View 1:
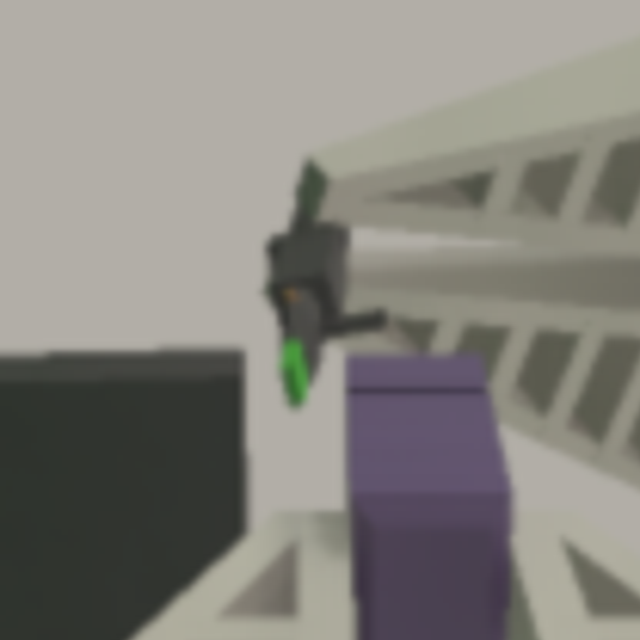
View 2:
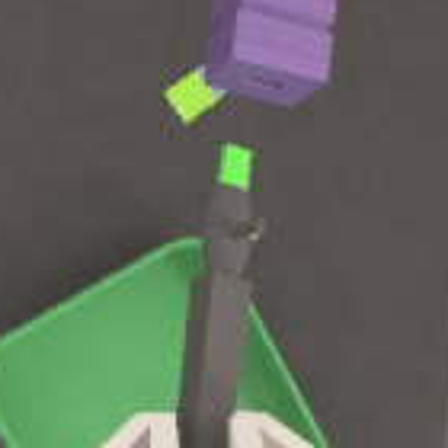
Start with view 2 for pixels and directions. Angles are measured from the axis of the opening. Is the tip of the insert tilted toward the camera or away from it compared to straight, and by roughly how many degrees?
Away from the camera, 3.5°
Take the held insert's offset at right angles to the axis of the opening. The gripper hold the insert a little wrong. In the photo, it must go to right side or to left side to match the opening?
Right side
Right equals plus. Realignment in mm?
2.3 mm
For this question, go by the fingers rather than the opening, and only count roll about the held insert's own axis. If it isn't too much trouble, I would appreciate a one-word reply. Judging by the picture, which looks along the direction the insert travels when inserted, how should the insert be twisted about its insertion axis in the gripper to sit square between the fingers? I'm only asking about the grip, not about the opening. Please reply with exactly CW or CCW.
CCW
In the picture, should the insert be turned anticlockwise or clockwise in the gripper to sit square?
anticlockwise
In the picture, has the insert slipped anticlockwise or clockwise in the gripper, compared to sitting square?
clockwise
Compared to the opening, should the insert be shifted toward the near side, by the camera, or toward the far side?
Toward the near side, 8.7 mm.
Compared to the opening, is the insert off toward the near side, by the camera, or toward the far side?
Toward the far side, 8.7 mm.
